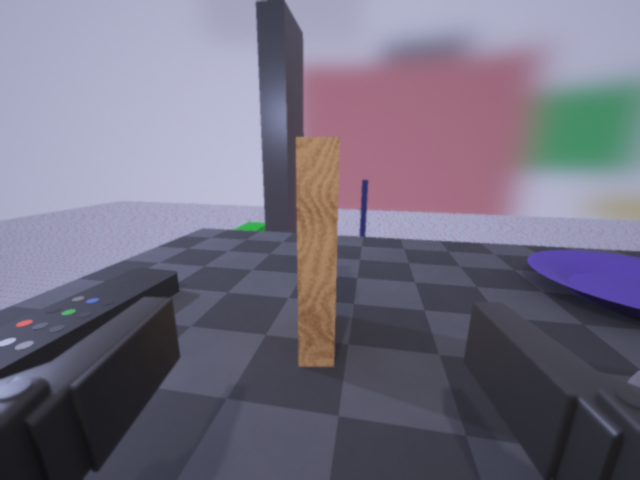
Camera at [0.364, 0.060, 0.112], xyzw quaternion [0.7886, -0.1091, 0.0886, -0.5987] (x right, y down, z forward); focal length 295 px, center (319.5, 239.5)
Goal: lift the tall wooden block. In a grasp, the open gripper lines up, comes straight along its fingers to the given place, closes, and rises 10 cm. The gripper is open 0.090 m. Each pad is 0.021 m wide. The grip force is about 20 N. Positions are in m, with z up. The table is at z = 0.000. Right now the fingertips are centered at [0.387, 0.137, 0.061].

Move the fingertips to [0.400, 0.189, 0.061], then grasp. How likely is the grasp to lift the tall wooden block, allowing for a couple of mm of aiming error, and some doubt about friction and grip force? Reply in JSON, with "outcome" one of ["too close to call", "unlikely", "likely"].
{"outcome": "unlikely"}
